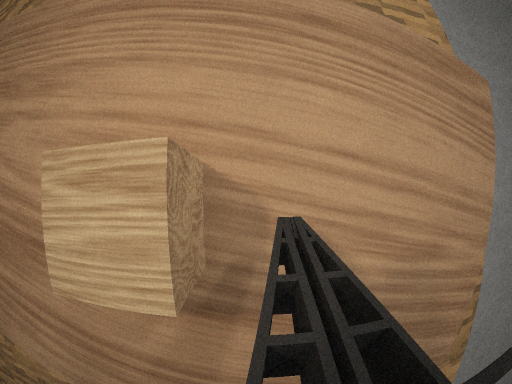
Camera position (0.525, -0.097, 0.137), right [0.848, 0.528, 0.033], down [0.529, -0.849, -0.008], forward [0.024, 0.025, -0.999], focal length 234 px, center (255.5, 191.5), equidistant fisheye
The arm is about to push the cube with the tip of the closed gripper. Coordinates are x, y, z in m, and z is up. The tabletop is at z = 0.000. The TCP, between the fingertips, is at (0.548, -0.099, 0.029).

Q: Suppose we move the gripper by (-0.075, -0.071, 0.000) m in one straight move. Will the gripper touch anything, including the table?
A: Yes

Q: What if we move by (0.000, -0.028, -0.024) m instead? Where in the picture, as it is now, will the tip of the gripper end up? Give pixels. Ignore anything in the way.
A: (255, 258)

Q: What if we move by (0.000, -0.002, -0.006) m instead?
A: (284, 224)
